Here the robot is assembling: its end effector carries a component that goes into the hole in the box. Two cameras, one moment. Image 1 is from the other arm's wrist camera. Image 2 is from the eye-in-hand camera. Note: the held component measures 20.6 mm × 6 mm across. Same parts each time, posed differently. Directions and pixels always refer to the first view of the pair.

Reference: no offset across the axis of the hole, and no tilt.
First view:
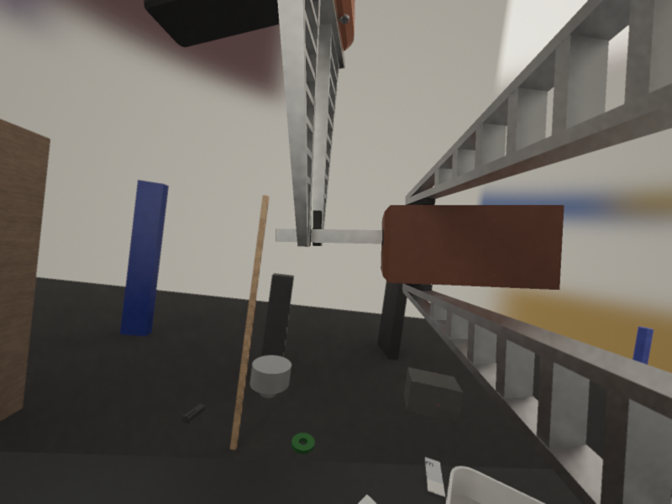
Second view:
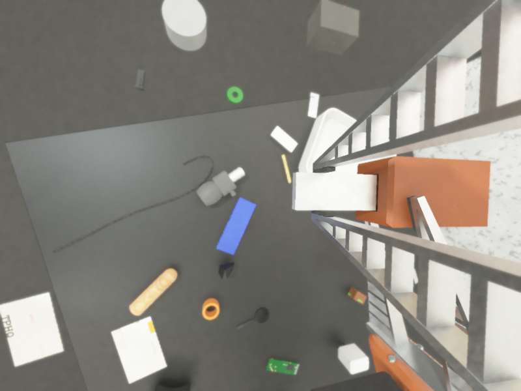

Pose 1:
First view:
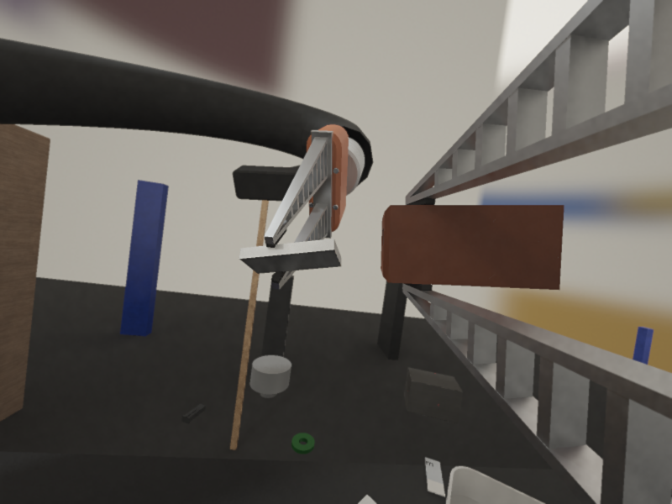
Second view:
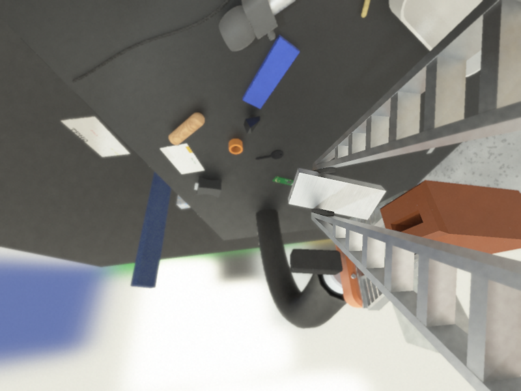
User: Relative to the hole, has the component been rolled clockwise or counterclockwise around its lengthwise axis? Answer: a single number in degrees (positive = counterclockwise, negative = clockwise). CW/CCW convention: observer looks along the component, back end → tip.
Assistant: 28

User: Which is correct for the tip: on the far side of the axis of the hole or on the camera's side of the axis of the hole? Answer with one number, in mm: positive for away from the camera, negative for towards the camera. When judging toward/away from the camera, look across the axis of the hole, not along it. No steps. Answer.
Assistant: 6.2

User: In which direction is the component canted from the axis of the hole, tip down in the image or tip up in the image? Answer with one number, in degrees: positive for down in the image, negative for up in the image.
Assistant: -7

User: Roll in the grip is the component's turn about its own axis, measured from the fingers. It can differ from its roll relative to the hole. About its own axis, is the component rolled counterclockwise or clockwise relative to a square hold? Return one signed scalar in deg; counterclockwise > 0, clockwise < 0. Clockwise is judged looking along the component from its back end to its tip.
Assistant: -31
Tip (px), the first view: (338,253)
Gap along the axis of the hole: 22.0 mm

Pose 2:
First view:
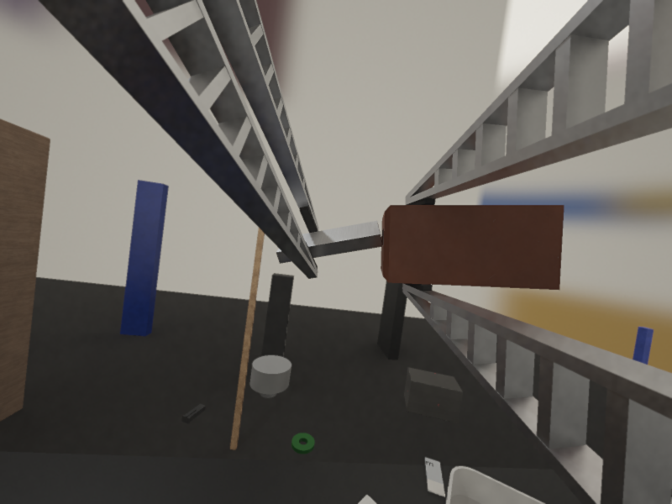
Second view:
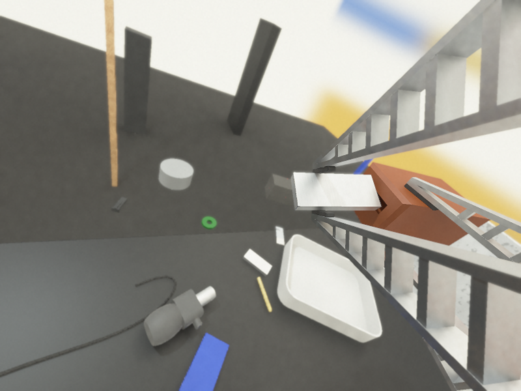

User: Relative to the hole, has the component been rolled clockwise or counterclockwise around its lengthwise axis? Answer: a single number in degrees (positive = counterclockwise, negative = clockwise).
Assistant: -22

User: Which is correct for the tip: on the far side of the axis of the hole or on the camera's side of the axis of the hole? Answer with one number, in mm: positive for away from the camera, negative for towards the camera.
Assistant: 0.8

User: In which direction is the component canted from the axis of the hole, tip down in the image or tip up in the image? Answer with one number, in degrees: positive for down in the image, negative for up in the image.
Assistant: -11

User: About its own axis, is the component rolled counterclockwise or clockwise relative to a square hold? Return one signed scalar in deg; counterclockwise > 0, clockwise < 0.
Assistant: 27
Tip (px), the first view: (379,232)
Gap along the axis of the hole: 1.4 mm

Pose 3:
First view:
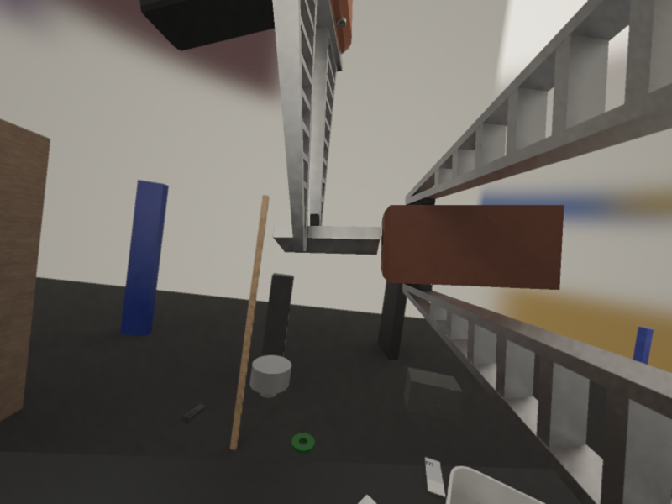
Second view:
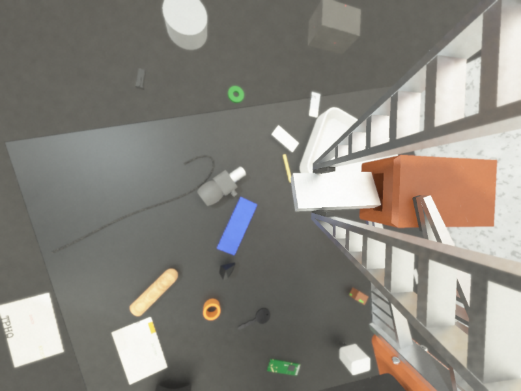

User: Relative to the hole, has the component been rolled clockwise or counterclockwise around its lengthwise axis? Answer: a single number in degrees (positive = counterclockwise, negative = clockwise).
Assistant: 22

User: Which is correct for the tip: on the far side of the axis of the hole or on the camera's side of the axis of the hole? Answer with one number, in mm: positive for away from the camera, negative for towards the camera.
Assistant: 1.3

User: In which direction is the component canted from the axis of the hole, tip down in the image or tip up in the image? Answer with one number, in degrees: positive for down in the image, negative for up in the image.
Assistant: 0

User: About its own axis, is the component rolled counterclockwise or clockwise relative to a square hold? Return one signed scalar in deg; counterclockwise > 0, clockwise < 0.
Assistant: 22
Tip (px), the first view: (378,241)
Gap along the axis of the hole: 1.9 mm

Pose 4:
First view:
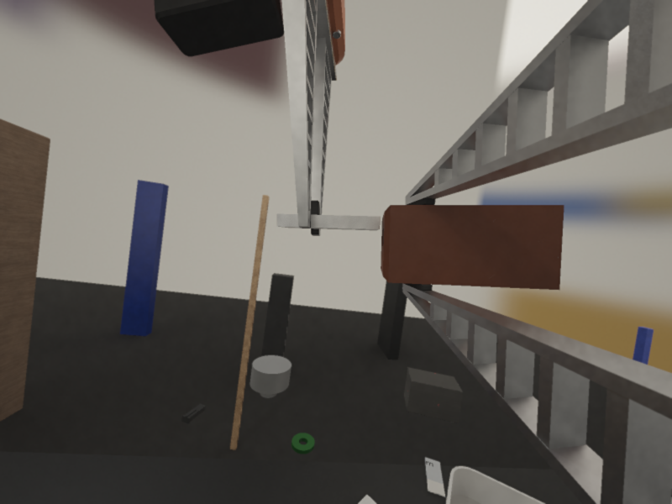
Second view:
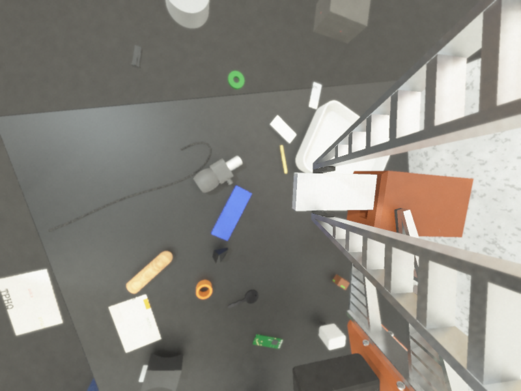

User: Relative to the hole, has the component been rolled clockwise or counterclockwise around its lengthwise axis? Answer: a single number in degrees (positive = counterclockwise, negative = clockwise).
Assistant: -1

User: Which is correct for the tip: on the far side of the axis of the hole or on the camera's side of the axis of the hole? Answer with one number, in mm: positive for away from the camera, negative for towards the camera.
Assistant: 7.1

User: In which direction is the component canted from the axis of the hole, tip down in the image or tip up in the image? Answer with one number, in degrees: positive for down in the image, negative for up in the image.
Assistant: 1

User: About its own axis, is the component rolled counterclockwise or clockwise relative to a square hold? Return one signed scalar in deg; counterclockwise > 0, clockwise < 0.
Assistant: -7
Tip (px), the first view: (378,224)
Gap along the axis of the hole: 2.0 mm
